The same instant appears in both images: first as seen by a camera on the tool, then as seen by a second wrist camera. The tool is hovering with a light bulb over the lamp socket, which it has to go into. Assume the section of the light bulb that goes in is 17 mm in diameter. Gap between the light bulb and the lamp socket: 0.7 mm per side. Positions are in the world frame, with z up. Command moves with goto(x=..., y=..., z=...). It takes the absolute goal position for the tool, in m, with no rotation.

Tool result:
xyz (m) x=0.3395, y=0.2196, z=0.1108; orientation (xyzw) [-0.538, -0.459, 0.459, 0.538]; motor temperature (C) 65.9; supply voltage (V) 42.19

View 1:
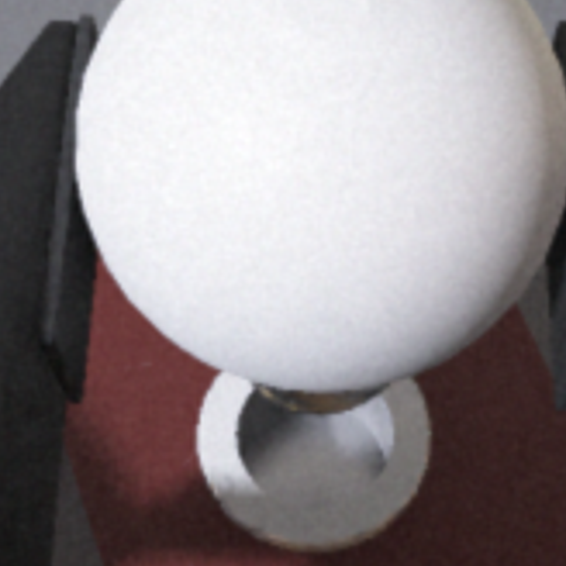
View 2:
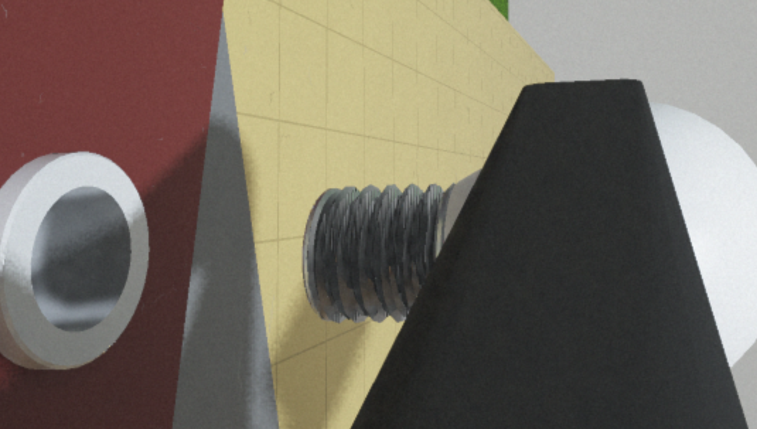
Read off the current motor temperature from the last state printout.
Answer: 65.9 C

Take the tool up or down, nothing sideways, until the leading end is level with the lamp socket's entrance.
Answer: goto(x=0.3395, y=0.2196, z=0.0784)
